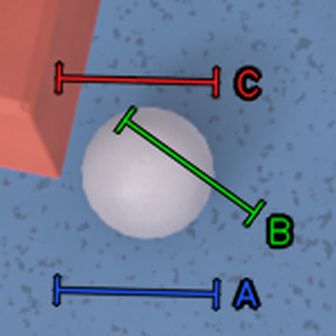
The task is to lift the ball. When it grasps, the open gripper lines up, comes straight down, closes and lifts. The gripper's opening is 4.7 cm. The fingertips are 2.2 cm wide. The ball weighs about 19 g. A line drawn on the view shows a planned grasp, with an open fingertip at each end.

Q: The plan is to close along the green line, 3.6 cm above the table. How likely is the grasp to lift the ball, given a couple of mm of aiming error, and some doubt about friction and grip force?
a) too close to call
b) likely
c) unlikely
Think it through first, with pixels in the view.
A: Open fingertips: [125, 120] and [254, 213]
Way in: clear.
The fingers overlap it by 0.4 cm from their tips.
They meet a corner or a slope.
That's too steep for friction to hold.
Answer: c
